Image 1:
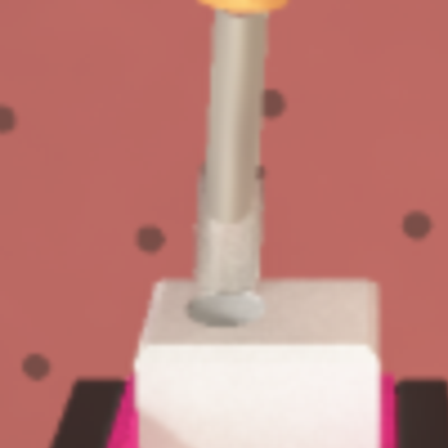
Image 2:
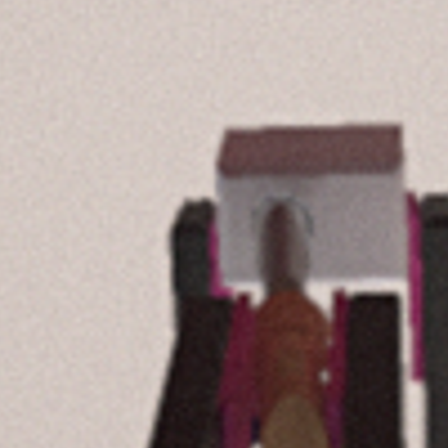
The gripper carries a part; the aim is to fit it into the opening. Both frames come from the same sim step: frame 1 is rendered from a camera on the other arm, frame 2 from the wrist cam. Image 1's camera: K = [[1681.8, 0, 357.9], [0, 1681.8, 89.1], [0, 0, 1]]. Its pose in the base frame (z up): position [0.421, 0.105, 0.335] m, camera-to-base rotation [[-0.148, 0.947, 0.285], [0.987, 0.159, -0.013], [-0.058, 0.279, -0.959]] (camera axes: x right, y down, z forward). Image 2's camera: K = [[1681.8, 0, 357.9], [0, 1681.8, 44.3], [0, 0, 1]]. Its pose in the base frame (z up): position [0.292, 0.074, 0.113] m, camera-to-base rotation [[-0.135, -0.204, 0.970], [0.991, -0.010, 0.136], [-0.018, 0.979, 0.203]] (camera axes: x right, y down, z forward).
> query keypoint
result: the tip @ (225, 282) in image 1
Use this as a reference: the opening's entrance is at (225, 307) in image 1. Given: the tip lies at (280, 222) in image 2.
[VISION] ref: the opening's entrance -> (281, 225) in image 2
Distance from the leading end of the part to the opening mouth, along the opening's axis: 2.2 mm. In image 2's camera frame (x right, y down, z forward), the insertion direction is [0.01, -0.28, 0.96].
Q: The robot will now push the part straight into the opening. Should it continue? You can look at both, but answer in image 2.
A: Not yet. Tilt the part's tail end 5 degrees to the left, pivoting on its tip. Move the part 0.0013 m away from the viewer. Then guide it straight in.
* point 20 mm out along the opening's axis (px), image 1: (219, 125)
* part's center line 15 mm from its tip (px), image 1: (233, 147)
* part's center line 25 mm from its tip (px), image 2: (285, 307)
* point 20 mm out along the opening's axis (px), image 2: (271, 291)
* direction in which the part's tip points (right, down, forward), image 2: [-0.07, -0.27, 0.96]
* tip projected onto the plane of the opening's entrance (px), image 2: (281, 215)
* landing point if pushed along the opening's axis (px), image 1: (226, 302)

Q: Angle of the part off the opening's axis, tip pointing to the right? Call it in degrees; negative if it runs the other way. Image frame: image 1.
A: -5

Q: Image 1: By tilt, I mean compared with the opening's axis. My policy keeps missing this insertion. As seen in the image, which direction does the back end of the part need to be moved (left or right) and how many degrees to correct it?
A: Left, 5 degrees

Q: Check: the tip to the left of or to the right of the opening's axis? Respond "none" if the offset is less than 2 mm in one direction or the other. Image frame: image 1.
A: none
